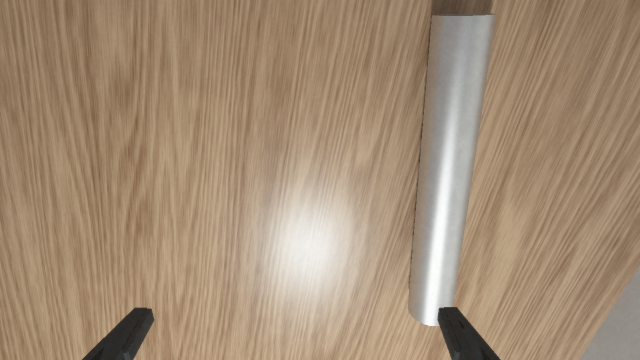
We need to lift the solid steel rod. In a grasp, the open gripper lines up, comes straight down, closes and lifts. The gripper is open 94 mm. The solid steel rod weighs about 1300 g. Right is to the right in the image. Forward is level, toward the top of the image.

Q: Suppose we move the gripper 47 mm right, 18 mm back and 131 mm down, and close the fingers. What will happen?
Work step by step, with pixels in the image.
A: Open fingertips: (308, 188) and (451, 187)
Their height above the table: 12 mm
Way in: a finger hits the solid steel rod at (461, 204).
Answer: A finger hits the solid steel rod on the way in.

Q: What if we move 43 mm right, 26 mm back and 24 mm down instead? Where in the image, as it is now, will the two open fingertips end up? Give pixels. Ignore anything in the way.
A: (291, 319) and (518, 318)

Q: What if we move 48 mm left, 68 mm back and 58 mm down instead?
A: (130, 330) and (303, 330)

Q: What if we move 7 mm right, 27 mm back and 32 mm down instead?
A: (210, 307) and (426, 306)

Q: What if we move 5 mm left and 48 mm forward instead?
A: (104, 184) and (440, 181)

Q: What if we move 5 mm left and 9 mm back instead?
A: (142, 333) and (418, 332)

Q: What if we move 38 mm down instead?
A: (190, 246) and (412, 245)

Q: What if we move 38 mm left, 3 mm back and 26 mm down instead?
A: (84, 270) and (322, 269)
